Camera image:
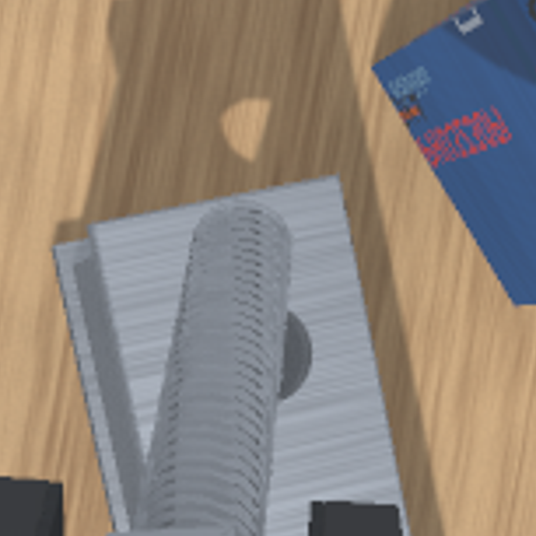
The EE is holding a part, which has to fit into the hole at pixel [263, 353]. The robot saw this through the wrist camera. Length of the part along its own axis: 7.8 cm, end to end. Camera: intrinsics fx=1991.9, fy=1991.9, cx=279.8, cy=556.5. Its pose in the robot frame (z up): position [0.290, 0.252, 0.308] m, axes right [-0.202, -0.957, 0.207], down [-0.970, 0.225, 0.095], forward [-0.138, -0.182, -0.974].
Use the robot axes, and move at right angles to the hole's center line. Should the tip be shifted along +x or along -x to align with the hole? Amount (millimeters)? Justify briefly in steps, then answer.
Move right ≈ 8.2 mm, along [-0.21, -0.98, 0.00]
Move toward the bottom of the picture ≈ 12.2 mm, along [-0.98, 0.21, 0.00]
x: 8.2 × -0.21 + 12.2 × -0.98 = -13.7 mm
Final answer: 13.7 mm -x
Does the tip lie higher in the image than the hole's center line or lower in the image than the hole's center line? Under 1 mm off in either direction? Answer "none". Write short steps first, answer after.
Tip at (243, 244), hole at (263, 353)
Gap along the axis ≈ 28.9 mm
Pushed straight in, it lands at (200, 257)
Its miss has a component of 95.6 px toward the top of the picture
Scale that way ≈ 7.83 px/mm
Offset = 95.6 / 7.83 = 12.2 mm
Final answer: higher
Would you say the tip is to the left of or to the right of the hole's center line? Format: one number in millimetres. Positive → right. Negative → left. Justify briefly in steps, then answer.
Tip at (243, 244), hole at (263, 353)
Gap along the axis ≈ 28.9 mm
Pushed straight in, it lands at (200, 257)
Its miss has a component of 62.7 px left
Scale that way ≈ 7.64 px/mm
Offset = 62.7 / 7.64 = 8.2 mm
Final answer: -8.2
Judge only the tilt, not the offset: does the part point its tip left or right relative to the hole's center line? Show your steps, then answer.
Tip at (243, 244)
50 mm back along its center line: (205, 492)
If it were straight, that would be at (348, 212)
The difference has a component of 124.5 px left
At about 10.69 px/mm, that's 124.5 / 10.69 = 11.6 mm
Its rear end leans asin(11.6 / 50) = 13° that way, so its tip points right
Final answer: right
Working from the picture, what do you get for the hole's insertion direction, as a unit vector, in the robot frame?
[0.00, 0.00, -1.00]
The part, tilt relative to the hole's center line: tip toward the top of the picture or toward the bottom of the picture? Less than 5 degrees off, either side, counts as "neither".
up
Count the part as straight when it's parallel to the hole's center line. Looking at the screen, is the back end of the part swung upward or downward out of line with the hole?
downward
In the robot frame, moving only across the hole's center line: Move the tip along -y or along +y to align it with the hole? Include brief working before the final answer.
Move right ≈ 8.2 mm, along [-0.21, -0.98, 0.00]
Move toward the bottom of the picture ≈ 12.2 mm, along [-0.98, 0.21, 0.00]
y: 8.2 × -0.98 + 12.2 × 0.21 = -5.5 mm
Final answer: -y
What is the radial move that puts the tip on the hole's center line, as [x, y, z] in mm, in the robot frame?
[-13.6, -5.5, 0.0]
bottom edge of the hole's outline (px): (263, 404)
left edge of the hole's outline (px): (213, 353)
